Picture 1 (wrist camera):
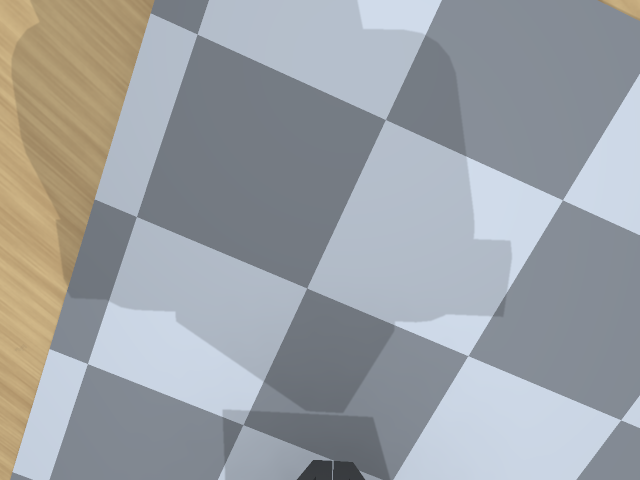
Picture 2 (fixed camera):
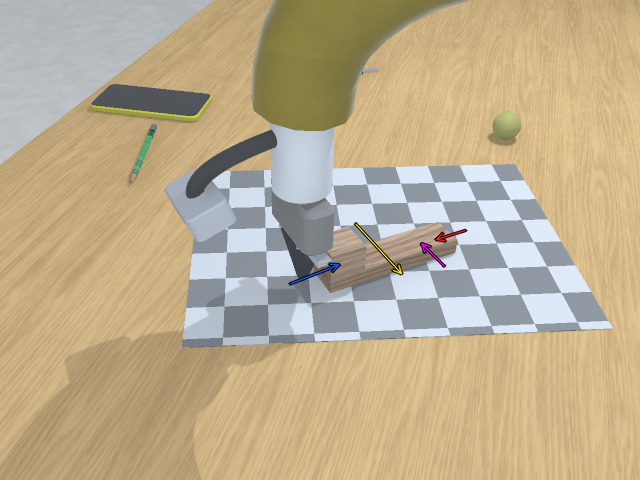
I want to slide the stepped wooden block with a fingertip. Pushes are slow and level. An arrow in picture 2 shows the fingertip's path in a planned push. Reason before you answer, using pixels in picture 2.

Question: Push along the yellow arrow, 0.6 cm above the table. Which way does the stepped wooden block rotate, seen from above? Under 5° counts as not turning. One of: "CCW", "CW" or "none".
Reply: Center of mass: (373, 254)
Path: (355, 223) to (401, 273)
Looking along the push, its line passes 1.5 cm left of the center of mass.
Pushing on the left turns it clockwise.
Answer: CW
